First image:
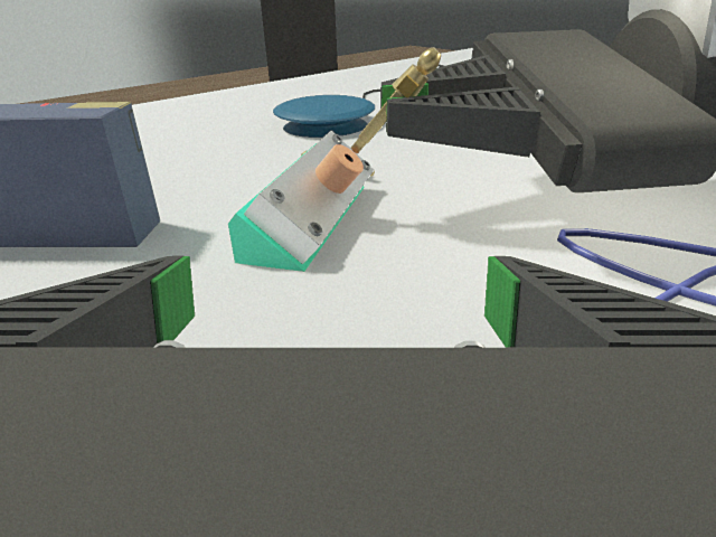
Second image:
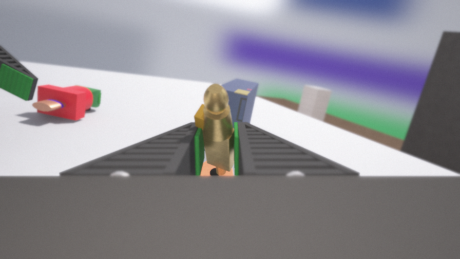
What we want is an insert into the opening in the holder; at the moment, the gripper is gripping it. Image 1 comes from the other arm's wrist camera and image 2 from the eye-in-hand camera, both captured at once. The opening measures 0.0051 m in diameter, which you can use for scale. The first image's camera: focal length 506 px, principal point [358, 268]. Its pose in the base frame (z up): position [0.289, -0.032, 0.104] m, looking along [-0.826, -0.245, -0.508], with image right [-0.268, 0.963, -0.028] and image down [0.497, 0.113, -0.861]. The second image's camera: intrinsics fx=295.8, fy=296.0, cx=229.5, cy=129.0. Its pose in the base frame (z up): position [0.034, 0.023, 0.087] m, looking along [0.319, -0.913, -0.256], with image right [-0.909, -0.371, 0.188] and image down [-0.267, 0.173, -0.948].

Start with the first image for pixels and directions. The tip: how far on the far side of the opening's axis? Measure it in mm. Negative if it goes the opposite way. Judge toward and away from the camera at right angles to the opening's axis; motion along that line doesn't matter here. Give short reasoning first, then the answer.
The first image: tip at [354, 150], opening at [349, 157]
The second image: tip at [221, 171], opening at [215, 172]
Let g be the gap along the axis, d the offset away from the first image's camera, and s the offset to the right in the first image
s ≈ -0.3 mm
In the first image it looks 4.1 mm out along the axis: 0.91 g + 0.42 d = 4.1
In the second image it looks -0.2 mm out along the axis: 0.5 g - 0.55 d - 0.67 s = -0.2
Solving: g = 2.9 mm, d = 3.4 mm
Answer: 3.4
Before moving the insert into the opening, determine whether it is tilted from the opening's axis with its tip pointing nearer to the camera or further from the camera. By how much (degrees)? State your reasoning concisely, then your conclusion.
Tip at [354, 150]
50 mm back along its center line: [430, 58]
If it were straight, that would be at [430, 61]
The difference has a component of 2.5 px further from the camera
At about 0.54 px/mm, that's 2.5 / 0.54 = 4.6 mm
Its back end leans asin(4.6 / 50) = 5° that way, so its tip points nearer to the camera
Answer: 5° nearer
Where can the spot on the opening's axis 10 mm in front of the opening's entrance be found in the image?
[362, 141]
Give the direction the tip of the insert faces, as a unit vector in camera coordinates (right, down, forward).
[-0.62, 0.63, 0.47]
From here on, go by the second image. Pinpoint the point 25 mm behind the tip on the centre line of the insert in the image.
[218, 140]
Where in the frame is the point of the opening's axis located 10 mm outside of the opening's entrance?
[211, 161]
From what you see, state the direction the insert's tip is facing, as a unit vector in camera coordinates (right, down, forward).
[0.01, 0.59, 0.81]
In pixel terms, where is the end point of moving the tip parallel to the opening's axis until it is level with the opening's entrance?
[221, 174]
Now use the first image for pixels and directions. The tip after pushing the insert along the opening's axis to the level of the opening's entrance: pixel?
[350, 155]
